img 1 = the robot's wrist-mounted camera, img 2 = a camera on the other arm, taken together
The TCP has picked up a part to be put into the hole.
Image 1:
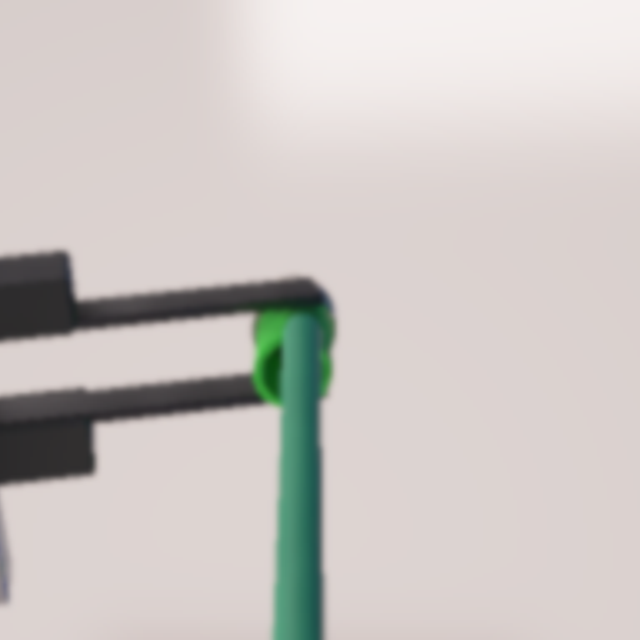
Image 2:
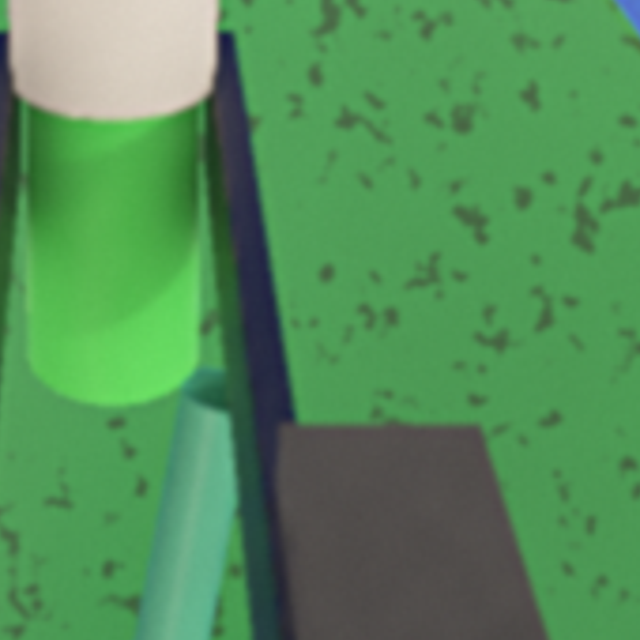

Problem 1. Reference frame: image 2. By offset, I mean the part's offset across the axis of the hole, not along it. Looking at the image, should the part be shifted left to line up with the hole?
Yes

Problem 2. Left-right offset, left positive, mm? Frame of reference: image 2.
-11.5 mm

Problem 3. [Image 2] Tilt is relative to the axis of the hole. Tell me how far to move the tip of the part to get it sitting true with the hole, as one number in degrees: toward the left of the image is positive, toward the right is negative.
10°

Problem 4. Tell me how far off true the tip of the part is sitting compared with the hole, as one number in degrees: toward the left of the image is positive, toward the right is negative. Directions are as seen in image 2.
-10°

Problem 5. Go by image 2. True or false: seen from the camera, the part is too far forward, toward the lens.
False

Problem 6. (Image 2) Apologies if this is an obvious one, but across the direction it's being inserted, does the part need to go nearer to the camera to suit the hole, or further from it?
nearer
